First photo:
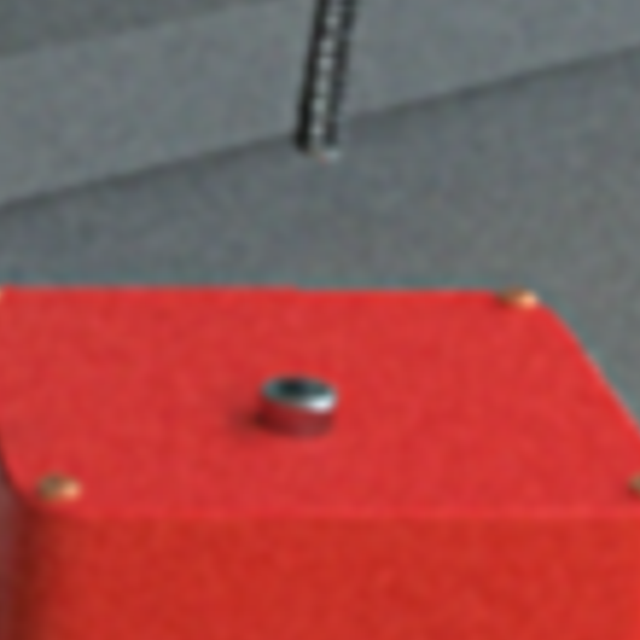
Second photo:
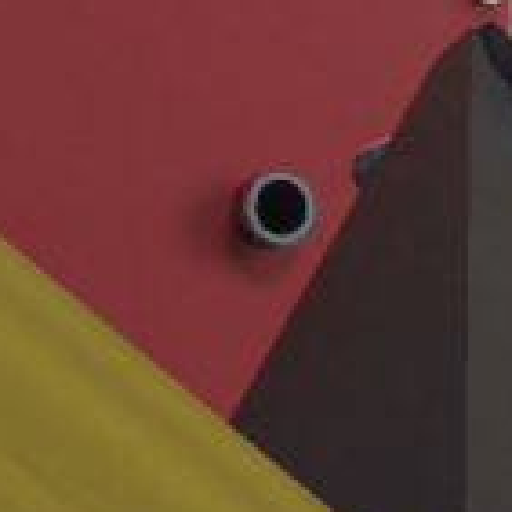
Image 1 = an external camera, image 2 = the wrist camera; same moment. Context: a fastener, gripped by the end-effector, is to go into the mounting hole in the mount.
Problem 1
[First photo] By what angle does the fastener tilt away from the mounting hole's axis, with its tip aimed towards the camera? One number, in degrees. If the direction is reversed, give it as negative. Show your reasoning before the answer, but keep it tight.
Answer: If it were straight, the fastener would be seen about 72° from end-on
It's seen about 71° from end-on
Its rear end leans 72 - 71 = 1° closer to the camera, so its tip points farther from the camera
=> -1

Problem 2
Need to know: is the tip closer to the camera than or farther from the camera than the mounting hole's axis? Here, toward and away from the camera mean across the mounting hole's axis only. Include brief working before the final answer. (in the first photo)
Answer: The first photo: tip at [314, 150], mounting hole at [298, 388]
The second photo: tip at [373, 172], mounting hole at [281, 207]
Let g be the gap along the axis, d the offset away from the first photo's camera, and s the offset to the right in the first photo
s ≈ -1.0 mm
In the first photo it looks 28.7 mm out along the axis: 0.93 g + 0.37 d = 28.7
In the second photo it looks 10.5 mm out along the axis: 0.42 g - 0.62 d + 0.66 s = 10.5
Solving: g = 29.9 mm, d = 2.3 mm
=> farther
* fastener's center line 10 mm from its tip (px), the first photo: [327, 71]
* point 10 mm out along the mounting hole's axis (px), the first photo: [306, 312]
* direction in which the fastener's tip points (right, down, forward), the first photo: [-0.15, 0.88, 0.44]
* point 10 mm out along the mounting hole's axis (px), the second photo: [316, 198]
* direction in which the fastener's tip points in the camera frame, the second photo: [-0.56, 0.21, 0.80]
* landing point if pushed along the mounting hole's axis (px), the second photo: [261, 203]
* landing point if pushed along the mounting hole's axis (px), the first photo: [291, 380]
